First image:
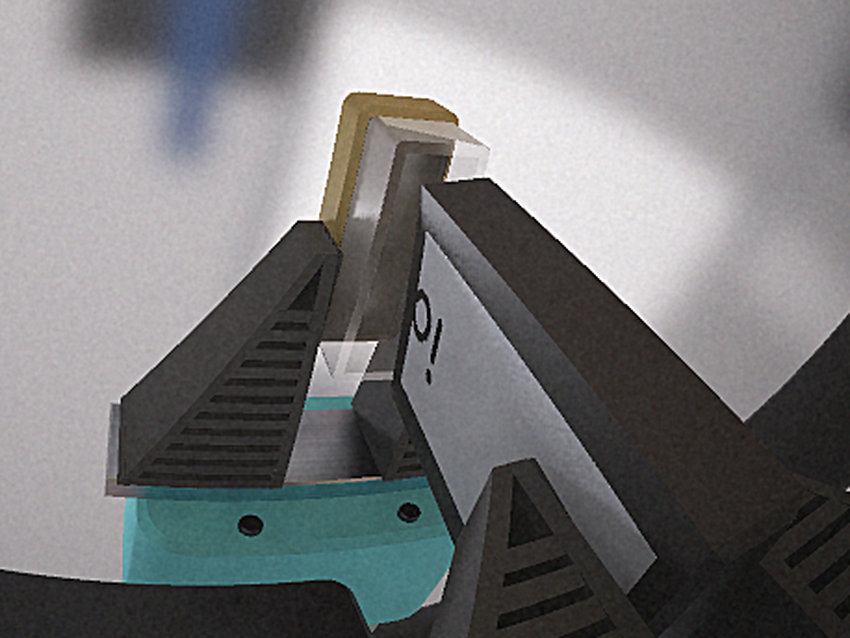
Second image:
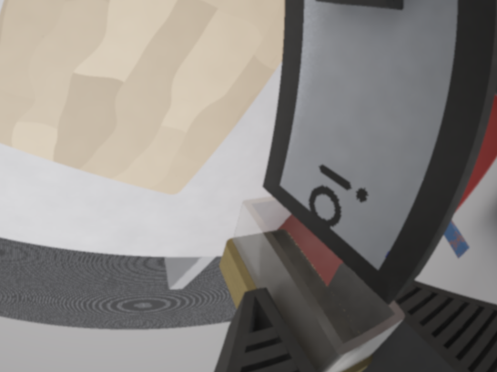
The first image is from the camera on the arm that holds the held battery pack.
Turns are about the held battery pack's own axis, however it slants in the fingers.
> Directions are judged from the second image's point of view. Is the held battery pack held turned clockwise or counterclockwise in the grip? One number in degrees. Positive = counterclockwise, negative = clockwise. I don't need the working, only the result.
2.6
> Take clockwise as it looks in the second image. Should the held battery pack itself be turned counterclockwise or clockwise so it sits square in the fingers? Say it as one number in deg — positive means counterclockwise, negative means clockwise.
-2.6
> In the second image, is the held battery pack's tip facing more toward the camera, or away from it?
Away
